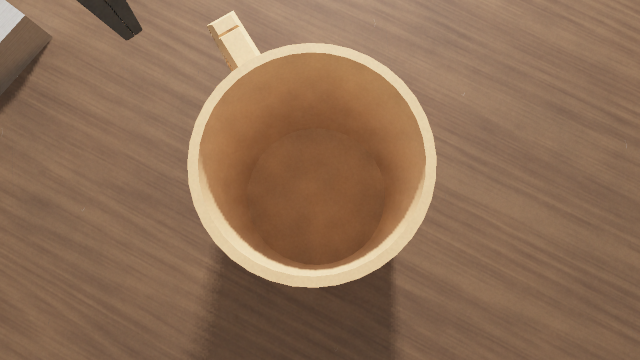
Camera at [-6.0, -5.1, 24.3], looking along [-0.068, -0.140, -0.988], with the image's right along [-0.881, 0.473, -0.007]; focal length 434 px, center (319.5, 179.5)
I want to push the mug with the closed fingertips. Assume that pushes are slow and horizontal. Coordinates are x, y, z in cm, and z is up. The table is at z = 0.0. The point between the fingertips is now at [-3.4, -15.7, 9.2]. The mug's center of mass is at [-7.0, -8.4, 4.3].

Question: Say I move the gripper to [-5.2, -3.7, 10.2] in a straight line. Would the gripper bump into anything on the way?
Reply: Yes
